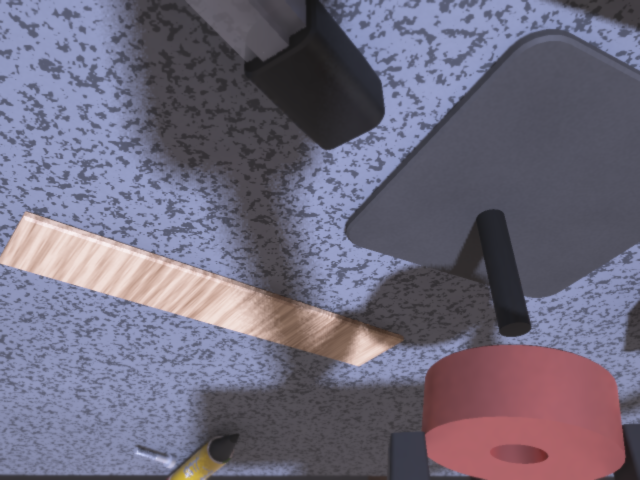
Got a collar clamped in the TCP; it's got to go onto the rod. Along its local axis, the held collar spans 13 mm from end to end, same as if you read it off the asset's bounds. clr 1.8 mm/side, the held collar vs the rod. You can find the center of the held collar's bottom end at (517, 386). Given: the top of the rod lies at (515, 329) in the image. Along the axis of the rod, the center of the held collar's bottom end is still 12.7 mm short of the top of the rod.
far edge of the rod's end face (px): (516, 336)
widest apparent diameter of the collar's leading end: 191 px
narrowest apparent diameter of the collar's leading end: 77 px
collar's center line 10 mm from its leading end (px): (518, 437)
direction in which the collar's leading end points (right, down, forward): [0.15, -0.81, 0.57]
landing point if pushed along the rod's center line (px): (504, 327)
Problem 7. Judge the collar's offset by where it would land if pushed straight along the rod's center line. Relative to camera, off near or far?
Near
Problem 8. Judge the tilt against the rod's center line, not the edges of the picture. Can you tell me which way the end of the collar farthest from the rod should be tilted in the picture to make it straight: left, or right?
Right
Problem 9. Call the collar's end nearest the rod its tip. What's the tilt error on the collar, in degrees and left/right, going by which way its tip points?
10° right
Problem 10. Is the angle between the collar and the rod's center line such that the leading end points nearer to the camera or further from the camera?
further
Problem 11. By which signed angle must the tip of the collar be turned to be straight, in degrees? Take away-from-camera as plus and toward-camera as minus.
-4°
